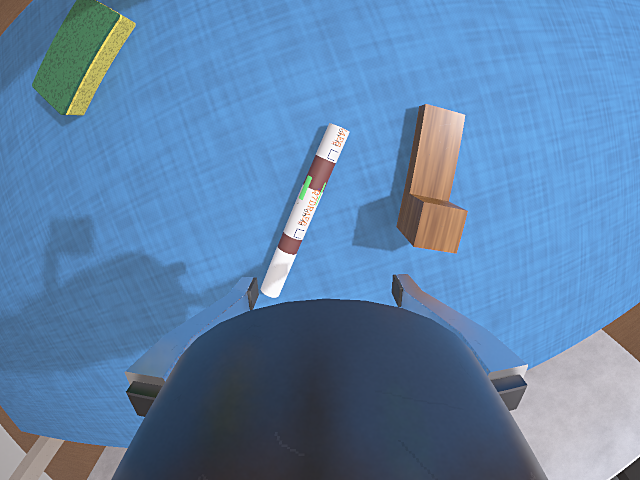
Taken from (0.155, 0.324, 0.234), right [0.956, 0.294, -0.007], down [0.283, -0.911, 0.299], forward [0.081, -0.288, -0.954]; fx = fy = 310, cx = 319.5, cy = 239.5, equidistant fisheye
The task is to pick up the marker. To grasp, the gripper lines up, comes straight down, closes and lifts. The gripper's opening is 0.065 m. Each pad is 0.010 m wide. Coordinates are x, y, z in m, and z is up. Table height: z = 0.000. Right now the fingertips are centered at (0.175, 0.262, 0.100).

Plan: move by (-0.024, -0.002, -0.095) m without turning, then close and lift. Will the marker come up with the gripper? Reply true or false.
true

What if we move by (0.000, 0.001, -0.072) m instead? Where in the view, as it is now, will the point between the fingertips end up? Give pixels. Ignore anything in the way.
(324, 239)

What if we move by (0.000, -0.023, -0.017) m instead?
(312, 307)

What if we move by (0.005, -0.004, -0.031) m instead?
(330, 271)

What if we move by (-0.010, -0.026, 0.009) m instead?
(290, 333)
